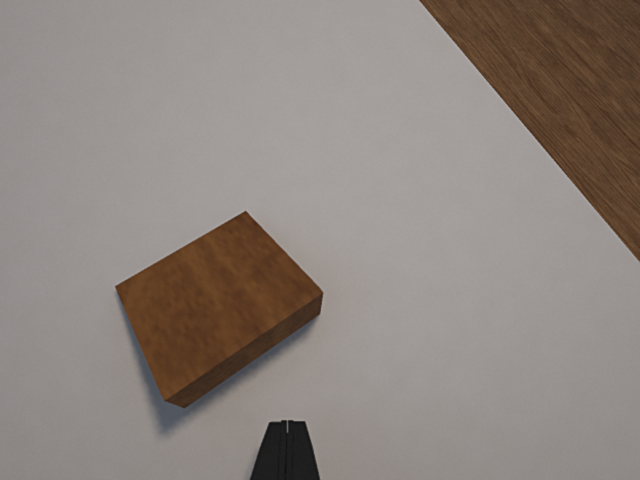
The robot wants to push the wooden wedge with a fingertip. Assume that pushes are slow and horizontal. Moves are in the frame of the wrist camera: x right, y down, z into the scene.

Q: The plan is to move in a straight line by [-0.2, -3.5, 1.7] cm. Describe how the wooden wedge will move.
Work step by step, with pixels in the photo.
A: The push goes from [287, 428] to [284, 303].
In the photo, it goes mostly up.
The center of mass is at [224, 309]. Projected to the push's height, it's at [221, 302].
The push's line passes right of the center of mass.
Pushing up, right of the center of mass, turns it counterclockwise.
Answer: It slides, and turns counterclockwise by about 20° (seen from above).

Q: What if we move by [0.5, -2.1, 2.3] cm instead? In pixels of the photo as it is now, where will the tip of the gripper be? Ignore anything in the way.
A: [307, 340]

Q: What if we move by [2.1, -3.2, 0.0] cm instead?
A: [360, 319]

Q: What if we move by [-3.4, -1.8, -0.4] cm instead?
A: [165, 371]

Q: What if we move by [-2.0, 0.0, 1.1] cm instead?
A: [228, 413]

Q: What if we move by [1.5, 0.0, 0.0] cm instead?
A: [339, 428]
